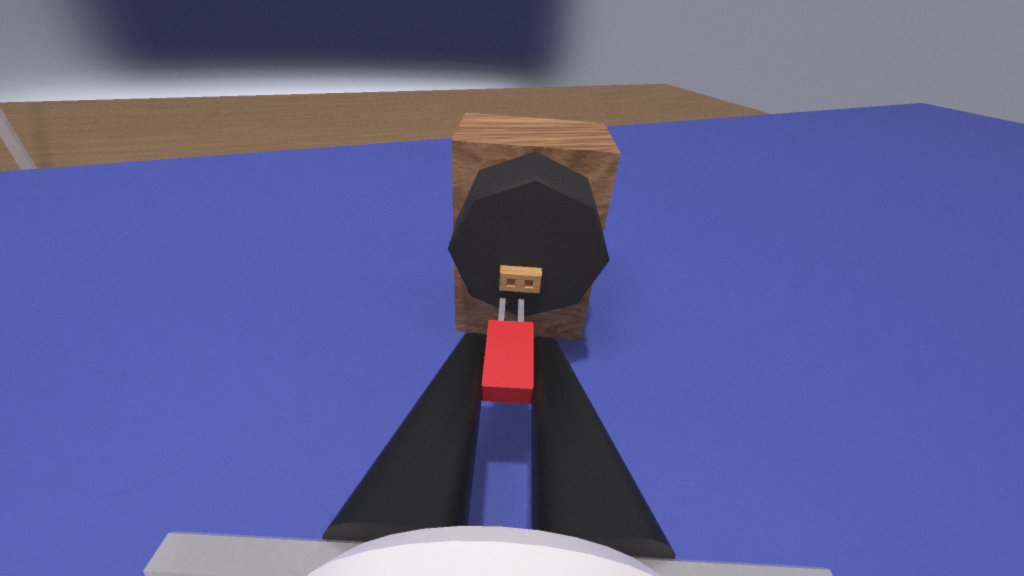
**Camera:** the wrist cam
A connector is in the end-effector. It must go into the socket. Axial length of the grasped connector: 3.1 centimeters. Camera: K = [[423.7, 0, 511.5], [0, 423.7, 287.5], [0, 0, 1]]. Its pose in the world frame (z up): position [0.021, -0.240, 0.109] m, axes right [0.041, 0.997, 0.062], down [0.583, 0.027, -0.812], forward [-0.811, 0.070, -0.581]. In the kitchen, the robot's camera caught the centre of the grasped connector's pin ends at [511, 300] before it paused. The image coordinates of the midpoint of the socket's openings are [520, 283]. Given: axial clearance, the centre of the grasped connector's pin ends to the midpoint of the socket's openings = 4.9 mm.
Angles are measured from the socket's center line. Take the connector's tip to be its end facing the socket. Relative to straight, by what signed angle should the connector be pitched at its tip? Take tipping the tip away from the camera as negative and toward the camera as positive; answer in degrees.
-4.6°
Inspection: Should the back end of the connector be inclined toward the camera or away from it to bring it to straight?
The back end should be inclined 4.6° toward the camera.
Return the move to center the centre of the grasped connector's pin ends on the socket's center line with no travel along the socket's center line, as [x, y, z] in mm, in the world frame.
[0.1, 1.9, 2.6]
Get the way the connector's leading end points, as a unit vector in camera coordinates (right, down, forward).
[0.03, -0.64, 0.76]
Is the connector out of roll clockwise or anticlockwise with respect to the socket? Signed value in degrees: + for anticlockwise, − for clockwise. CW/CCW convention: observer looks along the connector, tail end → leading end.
+1.1
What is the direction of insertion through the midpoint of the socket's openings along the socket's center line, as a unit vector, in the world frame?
[-1.00, 0.07, 0.00]
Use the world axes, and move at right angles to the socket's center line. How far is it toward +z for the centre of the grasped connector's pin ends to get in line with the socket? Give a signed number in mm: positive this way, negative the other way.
+2.6
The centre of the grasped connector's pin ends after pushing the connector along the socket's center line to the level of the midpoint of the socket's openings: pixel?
[512, 290]
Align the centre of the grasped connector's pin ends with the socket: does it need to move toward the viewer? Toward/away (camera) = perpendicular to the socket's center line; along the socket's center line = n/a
yes
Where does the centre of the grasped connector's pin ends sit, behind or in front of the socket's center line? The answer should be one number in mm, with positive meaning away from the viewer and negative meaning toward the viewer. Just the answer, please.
+2.5
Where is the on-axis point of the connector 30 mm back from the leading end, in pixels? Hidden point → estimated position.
[507, 391]
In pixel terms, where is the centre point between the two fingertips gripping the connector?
[509, 341]
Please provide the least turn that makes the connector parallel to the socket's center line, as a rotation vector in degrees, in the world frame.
[0, -5, 0]
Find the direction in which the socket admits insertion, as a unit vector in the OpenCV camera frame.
[0.03, -0.58, 0.81]
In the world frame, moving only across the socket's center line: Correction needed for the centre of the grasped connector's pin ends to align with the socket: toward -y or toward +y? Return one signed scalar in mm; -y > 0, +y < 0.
-1.9
